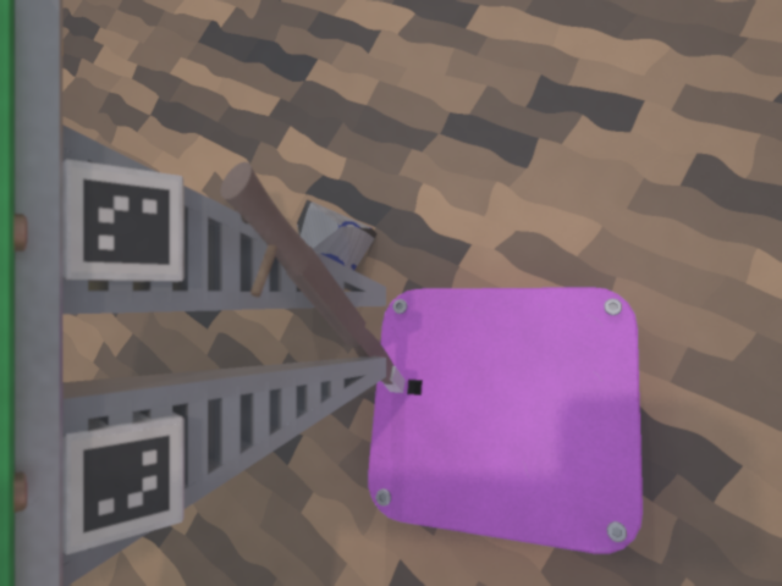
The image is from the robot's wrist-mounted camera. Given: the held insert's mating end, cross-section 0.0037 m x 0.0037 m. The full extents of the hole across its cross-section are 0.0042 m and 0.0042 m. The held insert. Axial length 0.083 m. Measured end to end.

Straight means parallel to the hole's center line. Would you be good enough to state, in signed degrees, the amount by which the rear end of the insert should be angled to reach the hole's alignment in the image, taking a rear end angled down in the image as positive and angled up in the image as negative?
+16°
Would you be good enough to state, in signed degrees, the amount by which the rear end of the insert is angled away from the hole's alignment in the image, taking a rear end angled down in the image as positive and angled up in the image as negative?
-16°
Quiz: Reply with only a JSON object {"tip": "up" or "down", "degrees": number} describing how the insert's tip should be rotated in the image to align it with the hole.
{"tip": "up", "degrees": 16}
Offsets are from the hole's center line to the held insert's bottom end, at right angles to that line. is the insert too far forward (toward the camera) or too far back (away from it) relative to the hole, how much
too far back, 4.6 mm
